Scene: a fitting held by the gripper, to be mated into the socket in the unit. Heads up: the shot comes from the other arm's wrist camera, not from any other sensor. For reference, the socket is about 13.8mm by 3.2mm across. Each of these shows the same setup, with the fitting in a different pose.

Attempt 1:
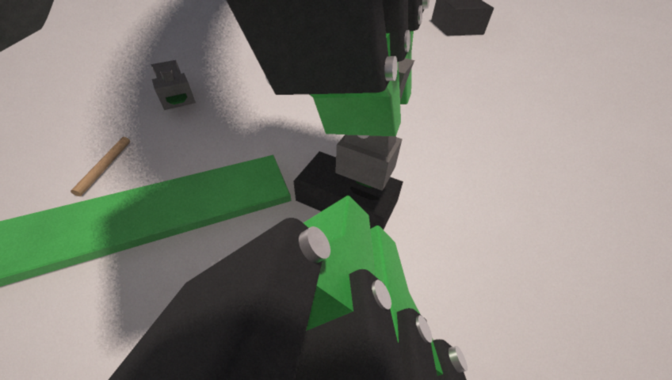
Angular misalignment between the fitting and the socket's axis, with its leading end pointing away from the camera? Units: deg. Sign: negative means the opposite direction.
0.0
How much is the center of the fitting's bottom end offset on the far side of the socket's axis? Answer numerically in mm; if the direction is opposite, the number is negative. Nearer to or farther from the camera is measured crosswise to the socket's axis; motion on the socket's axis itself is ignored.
0
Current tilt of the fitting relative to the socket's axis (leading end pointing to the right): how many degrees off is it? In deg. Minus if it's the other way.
0.0
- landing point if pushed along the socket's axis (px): [362, 193]
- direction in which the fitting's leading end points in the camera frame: [-0.03, 0.67, 0.74]

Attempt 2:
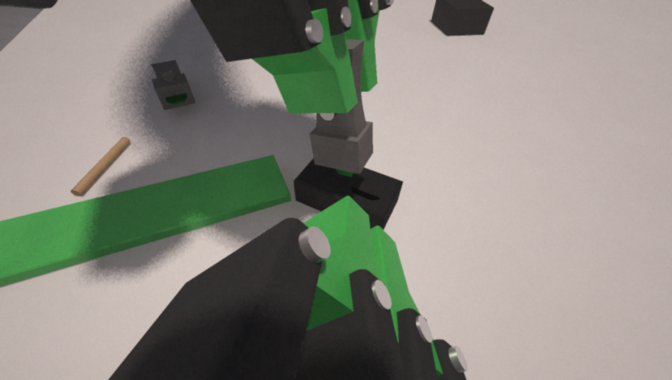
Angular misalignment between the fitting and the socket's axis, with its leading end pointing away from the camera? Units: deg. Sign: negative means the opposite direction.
-5.4
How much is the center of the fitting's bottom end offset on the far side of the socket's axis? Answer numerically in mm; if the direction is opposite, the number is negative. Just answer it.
+4
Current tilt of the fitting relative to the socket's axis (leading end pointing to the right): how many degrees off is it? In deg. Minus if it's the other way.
+7.5
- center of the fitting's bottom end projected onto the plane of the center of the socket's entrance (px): [344, 185]
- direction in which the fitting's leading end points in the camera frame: [0.09, 0.75, 0.66]

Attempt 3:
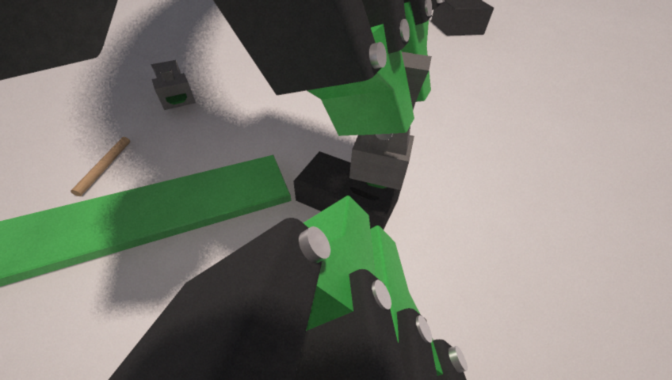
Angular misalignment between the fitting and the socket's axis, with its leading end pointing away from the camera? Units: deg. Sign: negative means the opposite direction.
0.0
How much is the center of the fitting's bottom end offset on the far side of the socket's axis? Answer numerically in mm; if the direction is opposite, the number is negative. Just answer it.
-1
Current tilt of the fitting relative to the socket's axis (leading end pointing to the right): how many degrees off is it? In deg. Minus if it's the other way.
0.0
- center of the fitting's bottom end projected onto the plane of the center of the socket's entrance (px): [373, 197]
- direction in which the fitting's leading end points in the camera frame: [-0.03, 0.67, 0.74]
